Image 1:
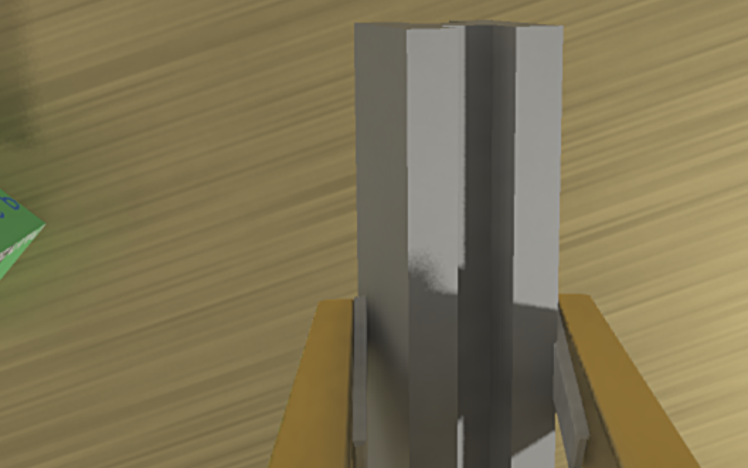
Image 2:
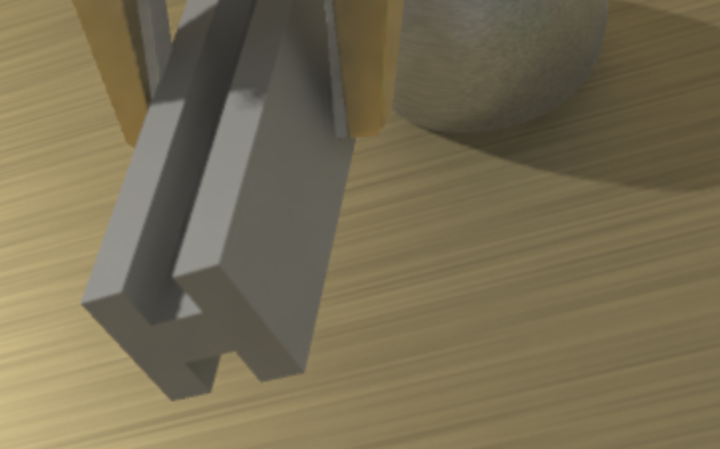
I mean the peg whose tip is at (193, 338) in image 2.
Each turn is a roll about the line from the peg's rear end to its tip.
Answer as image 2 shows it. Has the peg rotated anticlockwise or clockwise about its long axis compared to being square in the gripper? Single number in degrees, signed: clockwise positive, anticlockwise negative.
-18.1
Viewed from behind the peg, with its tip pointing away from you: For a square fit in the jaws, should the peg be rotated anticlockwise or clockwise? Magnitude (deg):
anticlockwise, 18.1°
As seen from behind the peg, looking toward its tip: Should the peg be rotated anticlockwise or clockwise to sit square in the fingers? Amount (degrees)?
anticlockwise, 18.1°
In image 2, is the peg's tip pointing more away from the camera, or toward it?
toward
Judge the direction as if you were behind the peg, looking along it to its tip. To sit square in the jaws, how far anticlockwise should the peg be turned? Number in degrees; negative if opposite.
18.1
